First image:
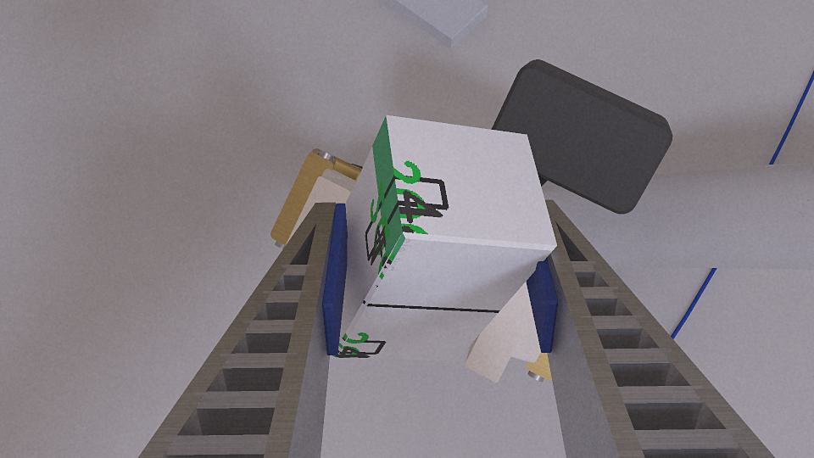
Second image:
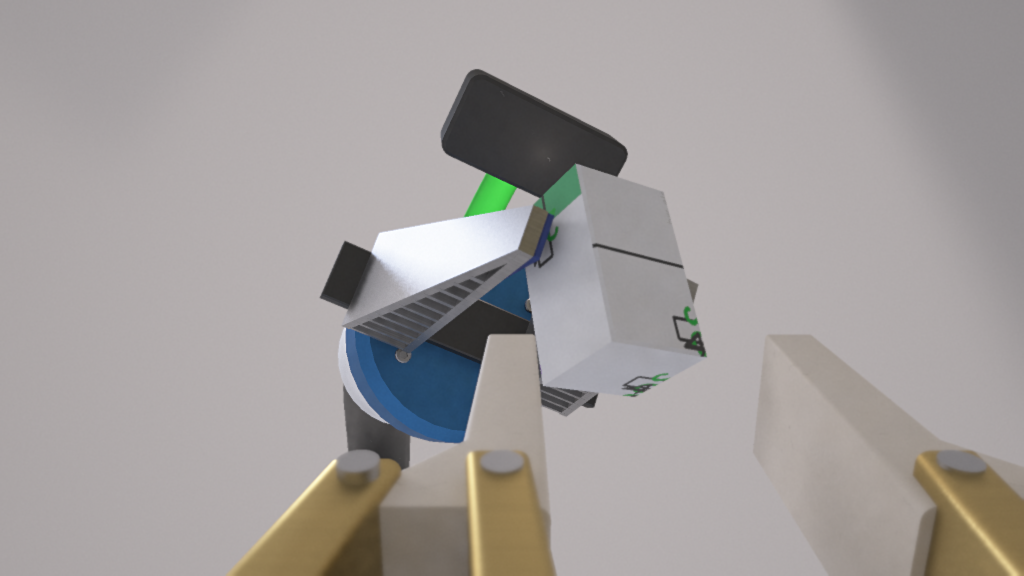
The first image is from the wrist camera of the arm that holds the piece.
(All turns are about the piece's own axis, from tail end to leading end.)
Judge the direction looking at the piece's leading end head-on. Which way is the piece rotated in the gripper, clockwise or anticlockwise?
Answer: Anticlockwise
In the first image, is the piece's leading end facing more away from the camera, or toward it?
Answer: Away
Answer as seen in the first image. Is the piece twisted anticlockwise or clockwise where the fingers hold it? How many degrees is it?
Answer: Clockwise, 19.3°
